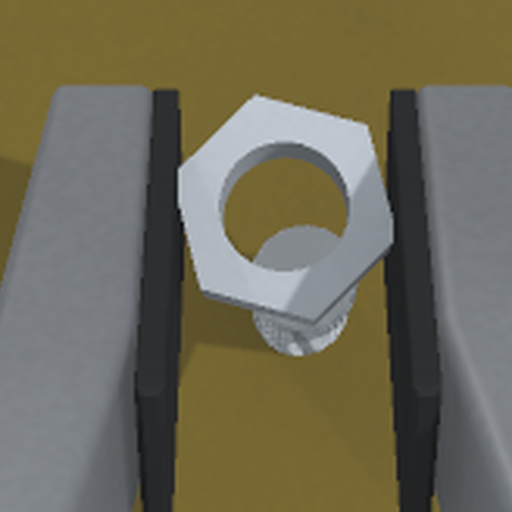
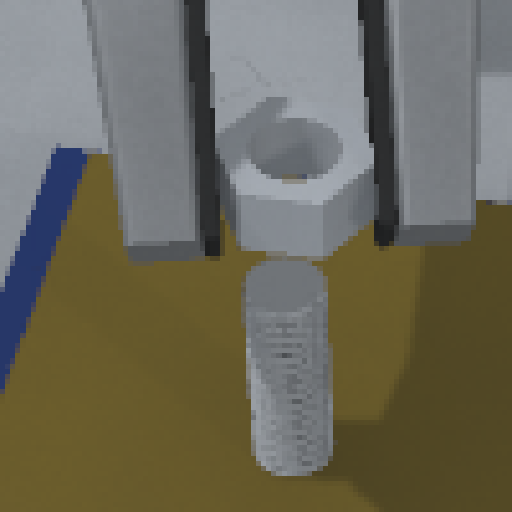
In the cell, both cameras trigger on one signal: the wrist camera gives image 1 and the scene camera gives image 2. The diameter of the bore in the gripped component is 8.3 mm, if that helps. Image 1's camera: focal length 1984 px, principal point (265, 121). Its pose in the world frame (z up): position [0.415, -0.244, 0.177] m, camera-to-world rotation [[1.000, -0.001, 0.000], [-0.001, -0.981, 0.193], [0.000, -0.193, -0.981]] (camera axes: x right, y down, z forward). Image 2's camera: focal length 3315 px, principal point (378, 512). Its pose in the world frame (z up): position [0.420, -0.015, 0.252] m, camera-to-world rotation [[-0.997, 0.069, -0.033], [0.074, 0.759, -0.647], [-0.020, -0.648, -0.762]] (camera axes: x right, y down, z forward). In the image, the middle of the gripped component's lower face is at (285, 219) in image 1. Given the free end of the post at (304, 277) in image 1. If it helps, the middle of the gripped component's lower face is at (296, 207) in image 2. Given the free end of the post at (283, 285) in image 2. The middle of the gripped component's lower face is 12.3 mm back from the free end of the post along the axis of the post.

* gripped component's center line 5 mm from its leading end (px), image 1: (284, 209)

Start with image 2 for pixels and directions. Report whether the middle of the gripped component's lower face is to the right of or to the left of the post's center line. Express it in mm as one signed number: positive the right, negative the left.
1.5
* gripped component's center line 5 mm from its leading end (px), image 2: (295, 165)
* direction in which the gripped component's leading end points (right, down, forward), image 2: [0.00, 0.67, 0.74]
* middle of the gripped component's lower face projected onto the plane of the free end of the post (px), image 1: (283, 243)
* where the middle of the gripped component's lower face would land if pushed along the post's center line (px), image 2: (301, 303)

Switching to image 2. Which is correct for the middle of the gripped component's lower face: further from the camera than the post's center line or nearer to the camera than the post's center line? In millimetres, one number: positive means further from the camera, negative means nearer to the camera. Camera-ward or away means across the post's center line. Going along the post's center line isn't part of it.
-2.5
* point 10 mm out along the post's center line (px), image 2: (279, 207)
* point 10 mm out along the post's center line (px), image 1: (307, 260)

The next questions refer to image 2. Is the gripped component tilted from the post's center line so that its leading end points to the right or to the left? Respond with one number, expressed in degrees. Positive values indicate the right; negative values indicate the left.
-1

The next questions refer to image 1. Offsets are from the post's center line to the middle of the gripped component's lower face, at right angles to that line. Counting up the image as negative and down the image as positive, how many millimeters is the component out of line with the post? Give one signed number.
-2.5 mm

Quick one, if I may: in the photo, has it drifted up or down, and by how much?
Up, 2.5 mm
